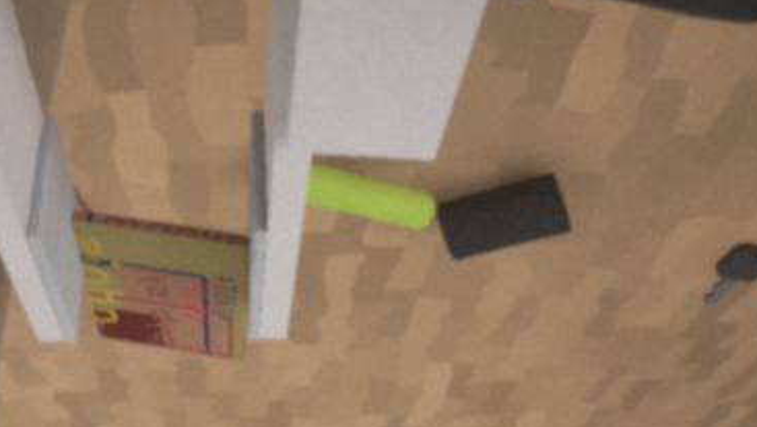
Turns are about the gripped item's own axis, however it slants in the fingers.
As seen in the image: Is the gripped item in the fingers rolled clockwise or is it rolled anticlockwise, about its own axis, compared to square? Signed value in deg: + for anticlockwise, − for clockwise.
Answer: -12

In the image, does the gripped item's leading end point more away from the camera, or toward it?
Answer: Away
